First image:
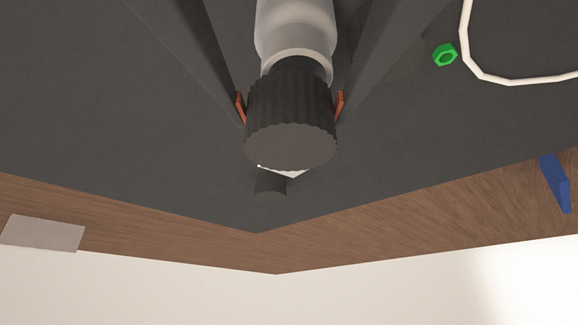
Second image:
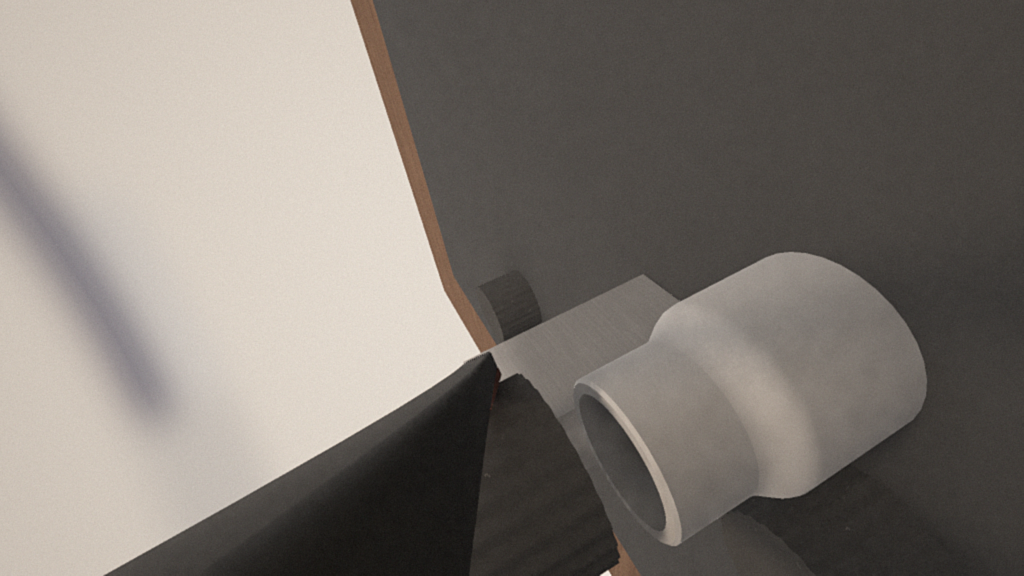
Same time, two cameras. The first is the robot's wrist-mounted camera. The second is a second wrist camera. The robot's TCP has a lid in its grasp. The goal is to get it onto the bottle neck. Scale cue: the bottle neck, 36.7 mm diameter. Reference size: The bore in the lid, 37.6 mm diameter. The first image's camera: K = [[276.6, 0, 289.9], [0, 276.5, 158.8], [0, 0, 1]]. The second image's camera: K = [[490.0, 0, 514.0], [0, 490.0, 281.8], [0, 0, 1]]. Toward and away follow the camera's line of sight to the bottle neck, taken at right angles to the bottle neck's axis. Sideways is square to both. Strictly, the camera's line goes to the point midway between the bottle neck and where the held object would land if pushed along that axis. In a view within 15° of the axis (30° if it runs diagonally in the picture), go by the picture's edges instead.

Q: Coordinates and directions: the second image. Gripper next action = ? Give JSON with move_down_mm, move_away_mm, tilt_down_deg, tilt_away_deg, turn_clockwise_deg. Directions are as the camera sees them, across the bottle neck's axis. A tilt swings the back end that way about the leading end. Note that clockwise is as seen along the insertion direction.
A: {"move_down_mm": 5.1, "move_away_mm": -2.6, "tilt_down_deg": 0, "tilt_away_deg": -1, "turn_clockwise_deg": 0}
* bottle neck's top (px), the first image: (296, 79)
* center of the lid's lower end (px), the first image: (289, 101)
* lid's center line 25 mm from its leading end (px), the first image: (290, 143)
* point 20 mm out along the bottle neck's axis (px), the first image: (297, 110)
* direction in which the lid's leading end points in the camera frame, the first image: [-0.01, -0.87, 0.49]
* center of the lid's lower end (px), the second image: (561, 463)
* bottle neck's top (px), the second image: (618, 460)
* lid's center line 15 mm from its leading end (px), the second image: (498, 499)
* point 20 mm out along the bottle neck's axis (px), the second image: (534, 509)
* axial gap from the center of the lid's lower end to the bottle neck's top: 10.5 mm
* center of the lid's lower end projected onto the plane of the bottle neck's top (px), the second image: (602, 439)
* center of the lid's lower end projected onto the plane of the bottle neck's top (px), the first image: (289, 85)
